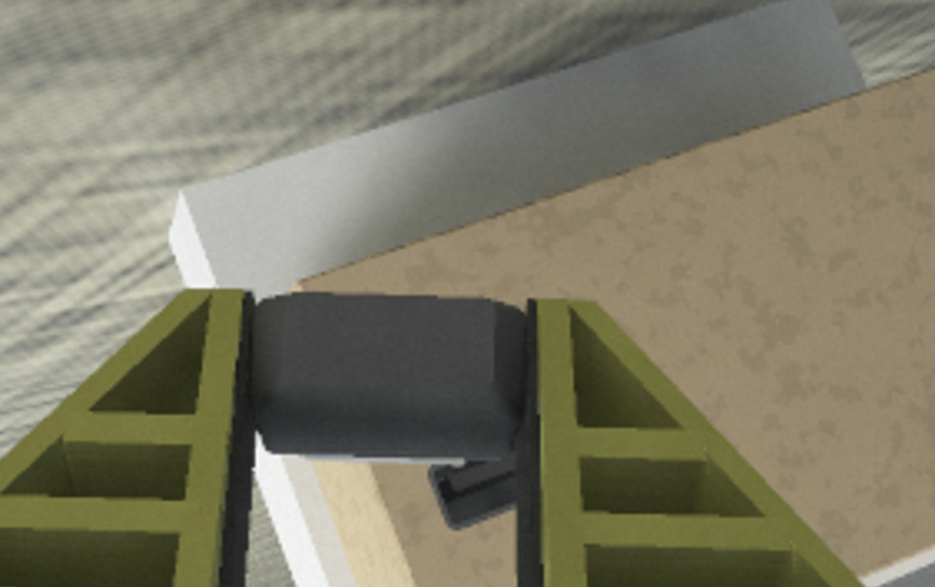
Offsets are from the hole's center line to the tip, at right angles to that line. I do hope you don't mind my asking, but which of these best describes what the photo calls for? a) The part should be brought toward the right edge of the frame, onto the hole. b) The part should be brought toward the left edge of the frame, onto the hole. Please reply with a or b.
a
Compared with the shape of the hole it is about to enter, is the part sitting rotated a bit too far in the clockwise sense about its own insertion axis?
Yes
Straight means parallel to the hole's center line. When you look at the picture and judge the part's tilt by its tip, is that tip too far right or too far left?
The tip is too far right.
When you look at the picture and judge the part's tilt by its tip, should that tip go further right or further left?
The tip should go further left.
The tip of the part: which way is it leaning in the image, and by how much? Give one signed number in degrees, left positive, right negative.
-10.1°
